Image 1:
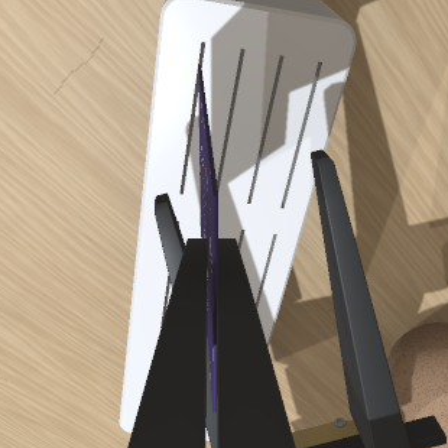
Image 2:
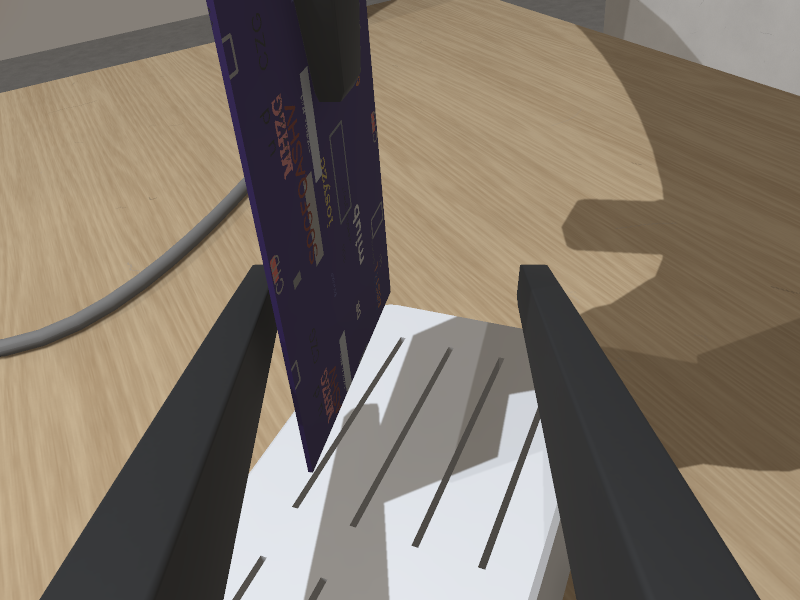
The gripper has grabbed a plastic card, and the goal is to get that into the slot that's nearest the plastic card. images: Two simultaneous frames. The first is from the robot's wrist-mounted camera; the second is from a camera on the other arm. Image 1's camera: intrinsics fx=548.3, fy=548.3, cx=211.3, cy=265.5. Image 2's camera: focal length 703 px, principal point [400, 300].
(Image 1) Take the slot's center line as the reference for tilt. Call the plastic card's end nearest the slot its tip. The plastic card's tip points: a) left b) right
a
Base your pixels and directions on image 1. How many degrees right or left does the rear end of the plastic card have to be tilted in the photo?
2.2° left.
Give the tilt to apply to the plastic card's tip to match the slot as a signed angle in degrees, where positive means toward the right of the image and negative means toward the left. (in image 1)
+2.2°
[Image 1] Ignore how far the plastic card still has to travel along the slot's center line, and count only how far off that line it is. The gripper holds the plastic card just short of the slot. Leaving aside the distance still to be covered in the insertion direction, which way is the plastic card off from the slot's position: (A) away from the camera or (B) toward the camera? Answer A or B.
A
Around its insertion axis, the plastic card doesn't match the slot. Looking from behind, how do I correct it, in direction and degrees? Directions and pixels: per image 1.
Clockwise by 9.2°
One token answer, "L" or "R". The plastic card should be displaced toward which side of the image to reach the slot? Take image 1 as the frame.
L
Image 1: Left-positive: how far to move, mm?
3 mm
